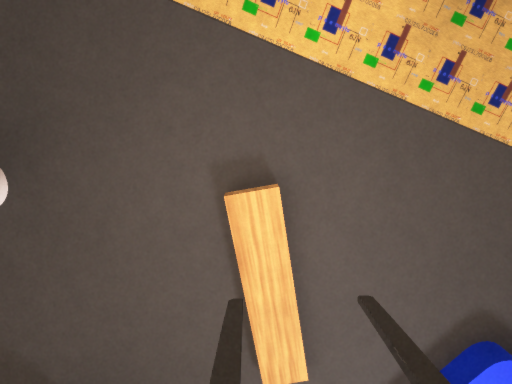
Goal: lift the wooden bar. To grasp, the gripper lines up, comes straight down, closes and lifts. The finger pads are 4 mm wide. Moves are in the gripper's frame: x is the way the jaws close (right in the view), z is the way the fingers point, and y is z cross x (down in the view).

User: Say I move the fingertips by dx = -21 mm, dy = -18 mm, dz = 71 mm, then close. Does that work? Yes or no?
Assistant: No

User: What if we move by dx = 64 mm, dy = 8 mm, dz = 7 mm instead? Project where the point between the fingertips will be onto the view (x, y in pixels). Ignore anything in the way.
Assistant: (415, 300)

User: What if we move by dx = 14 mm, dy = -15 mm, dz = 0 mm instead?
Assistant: (331, 271)

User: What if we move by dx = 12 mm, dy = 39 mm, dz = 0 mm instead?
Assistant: (320, 363)

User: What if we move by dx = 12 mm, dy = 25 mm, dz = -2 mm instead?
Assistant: (322, 345)
